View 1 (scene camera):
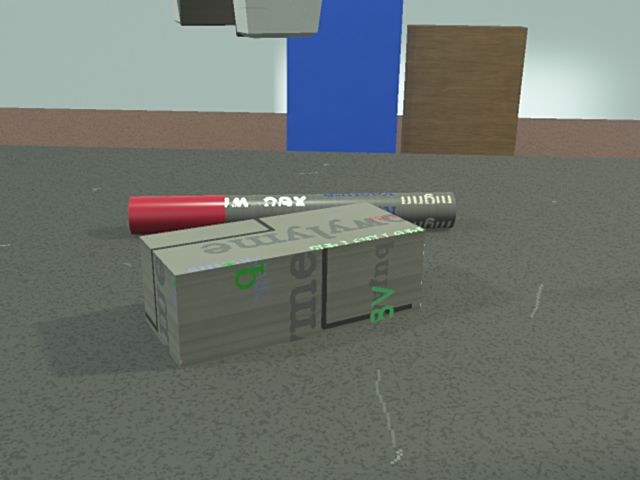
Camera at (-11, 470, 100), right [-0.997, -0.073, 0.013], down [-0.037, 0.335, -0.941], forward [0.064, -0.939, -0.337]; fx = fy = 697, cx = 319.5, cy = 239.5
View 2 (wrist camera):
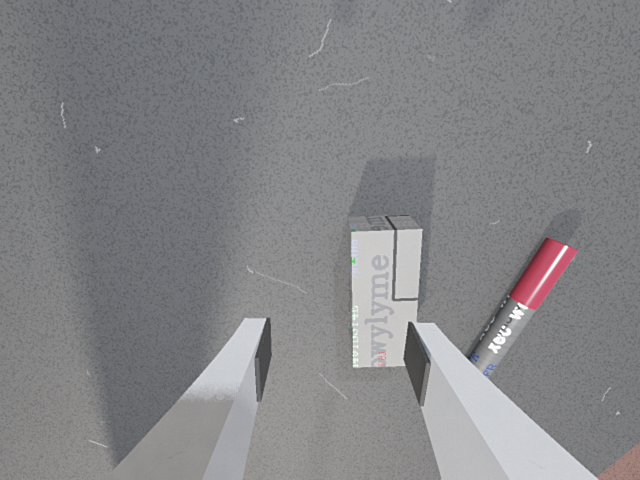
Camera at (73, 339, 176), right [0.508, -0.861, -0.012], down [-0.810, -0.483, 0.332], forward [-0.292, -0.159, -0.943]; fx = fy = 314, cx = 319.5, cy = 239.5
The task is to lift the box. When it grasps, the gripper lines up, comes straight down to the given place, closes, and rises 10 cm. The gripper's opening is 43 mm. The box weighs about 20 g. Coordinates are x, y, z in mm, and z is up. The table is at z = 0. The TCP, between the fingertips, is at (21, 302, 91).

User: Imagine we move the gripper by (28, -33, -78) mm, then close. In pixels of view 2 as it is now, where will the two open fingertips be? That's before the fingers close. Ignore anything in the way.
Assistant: (370, 237) and (449, 239)

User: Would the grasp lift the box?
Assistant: No.
